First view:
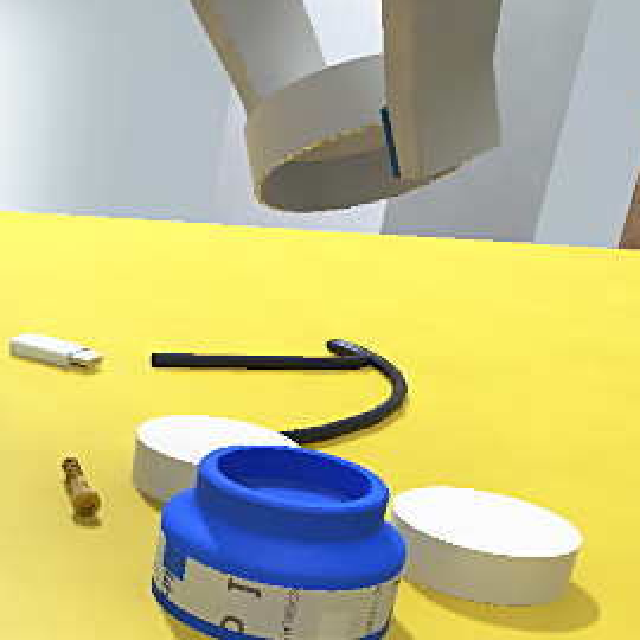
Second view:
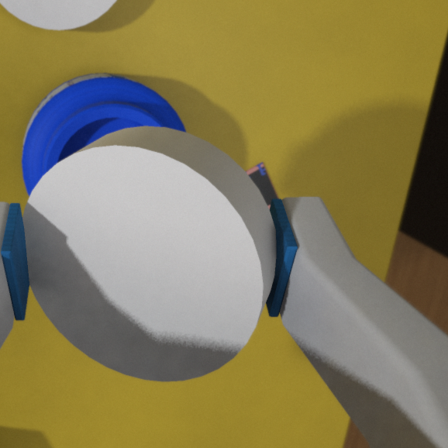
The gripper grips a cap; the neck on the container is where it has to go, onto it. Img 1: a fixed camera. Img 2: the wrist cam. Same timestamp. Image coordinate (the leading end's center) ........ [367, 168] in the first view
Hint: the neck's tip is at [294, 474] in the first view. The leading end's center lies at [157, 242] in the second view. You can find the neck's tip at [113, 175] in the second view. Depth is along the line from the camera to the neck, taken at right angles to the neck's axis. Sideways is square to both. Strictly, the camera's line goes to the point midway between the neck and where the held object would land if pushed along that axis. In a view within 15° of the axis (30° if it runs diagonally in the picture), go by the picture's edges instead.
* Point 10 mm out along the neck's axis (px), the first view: [300, 440]
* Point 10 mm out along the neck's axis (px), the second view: [116, 181]
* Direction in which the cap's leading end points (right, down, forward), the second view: [0.42, -0.40, 0.82]
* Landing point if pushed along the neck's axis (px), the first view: [306, 474]
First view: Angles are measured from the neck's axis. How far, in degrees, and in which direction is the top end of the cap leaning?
20° to the left
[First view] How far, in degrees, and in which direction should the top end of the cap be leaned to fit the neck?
20° to the right
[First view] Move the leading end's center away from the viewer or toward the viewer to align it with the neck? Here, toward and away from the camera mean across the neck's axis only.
Toward
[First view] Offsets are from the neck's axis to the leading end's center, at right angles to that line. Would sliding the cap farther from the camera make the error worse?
Yes
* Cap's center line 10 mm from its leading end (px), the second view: [142, 259]
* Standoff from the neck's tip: 83 mm
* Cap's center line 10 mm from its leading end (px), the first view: [361, 131]
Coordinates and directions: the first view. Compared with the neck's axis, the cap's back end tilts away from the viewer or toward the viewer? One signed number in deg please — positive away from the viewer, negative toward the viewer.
+26
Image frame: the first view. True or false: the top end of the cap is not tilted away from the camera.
False
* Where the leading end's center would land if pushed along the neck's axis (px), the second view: [113, 165]
